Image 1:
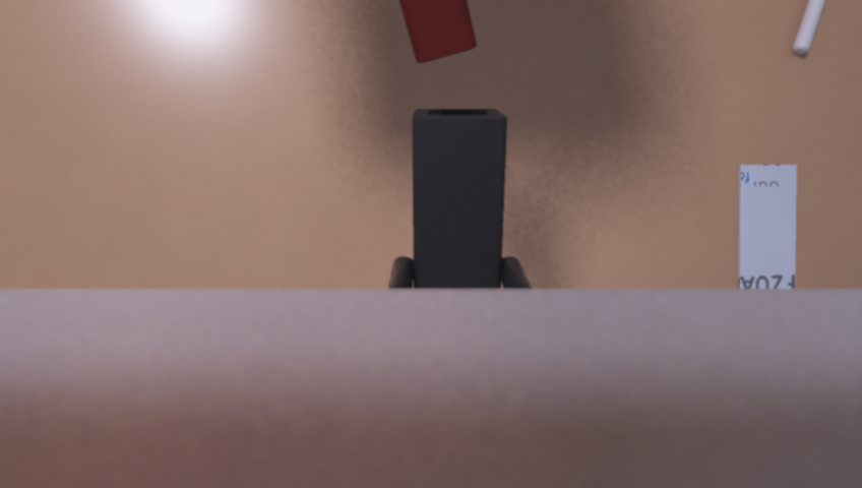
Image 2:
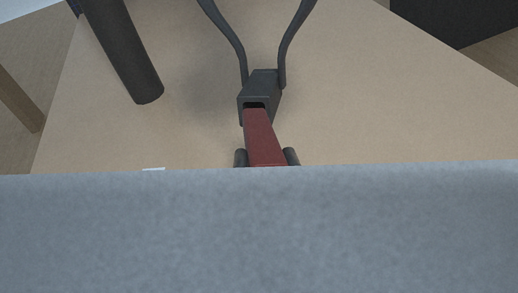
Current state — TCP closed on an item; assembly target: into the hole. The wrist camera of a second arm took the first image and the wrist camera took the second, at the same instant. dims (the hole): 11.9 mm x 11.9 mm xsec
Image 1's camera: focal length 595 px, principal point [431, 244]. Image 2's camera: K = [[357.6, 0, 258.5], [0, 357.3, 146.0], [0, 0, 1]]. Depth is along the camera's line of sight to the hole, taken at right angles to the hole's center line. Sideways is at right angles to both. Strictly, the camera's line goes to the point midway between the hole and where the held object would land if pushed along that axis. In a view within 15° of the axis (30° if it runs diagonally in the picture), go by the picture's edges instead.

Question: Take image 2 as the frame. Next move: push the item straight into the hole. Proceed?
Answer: No. Swing the item's back end 9.0° left and 16.8° to the far side, pivoting on its tip. Twist it 2.9° counterclockwise, as seen from its back end. Shift the item 1 mm left and 2 mm to the far side. Then push it straight in.
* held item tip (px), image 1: [446, 50]
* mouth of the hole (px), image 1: [457, 112]
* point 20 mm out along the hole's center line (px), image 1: [459, 4]
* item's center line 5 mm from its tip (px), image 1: [439, 23]
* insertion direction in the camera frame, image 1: [0.00, 0.95, 0.30]
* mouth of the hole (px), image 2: [254, 112]
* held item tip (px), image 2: [254, 119]
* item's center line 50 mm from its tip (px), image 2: [263, 154]
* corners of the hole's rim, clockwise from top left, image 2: [242, 101], [264, 101], [266, 122], [244, 122]
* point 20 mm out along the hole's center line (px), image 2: [246, 129]
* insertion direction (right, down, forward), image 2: [0.18, -0.50, 0.85]
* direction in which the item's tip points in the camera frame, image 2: [-0.08, -0.32, 0.94]
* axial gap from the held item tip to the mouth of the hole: 12 mm
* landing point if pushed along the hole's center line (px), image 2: [258, 109]
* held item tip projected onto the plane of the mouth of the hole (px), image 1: [446, 113]
